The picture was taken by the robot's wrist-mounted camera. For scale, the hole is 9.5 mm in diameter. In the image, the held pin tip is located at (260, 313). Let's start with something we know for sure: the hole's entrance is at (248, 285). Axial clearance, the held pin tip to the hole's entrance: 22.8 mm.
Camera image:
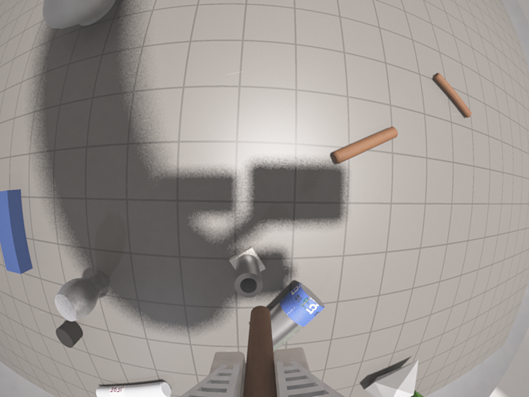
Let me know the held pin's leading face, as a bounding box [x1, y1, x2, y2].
[253, 306, 267, 319]

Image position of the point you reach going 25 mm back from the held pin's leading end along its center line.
(260, 342)

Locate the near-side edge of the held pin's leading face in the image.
(259, 306)

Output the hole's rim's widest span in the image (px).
17

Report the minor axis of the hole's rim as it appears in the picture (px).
15

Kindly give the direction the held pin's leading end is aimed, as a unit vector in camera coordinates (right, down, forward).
[-0.03, 0.01, 1.00]

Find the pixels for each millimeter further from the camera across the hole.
1.6

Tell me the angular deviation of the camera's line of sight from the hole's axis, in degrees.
26

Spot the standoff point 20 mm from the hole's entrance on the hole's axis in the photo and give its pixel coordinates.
(249, 303)

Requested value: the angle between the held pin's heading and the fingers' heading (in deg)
0

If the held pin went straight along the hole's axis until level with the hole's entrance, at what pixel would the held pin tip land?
(257, 291)

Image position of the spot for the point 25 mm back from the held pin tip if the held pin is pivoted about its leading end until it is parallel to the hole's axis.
(265, 346)

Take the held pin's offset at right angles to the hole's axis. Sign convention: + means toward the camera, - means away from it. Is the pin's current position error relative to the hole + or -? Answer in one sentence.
The error is -.

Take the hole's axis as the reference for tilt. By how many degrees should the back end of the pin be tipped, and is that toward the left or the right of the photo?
4°, toward the right.

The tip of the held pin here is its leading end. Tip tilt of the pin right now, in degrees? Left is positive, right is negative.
-4°

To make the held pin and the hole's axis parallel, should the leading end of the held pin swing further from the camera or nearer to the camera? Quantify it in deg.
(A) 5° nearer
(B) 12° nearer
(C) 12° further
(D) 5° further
A

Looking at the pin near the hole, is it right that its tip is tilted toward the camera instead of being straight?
No
